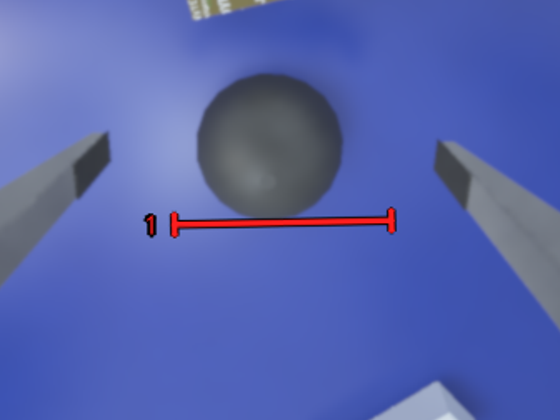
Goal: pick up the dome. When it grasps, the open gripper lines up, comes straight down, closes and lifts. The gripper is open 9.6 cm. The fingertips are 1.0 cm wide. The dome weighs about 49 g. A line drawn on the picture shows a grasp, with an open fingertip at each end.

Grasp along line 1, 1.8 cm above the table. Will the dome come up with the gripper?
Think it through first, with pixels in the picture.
Open fingertips: [174, 224] and [391, 220]
Way in: clear.
The fingers overlap it by 0.5 cm from their tips.
They only catch its edge, so the first finger pushes it aside.
Answer: No.
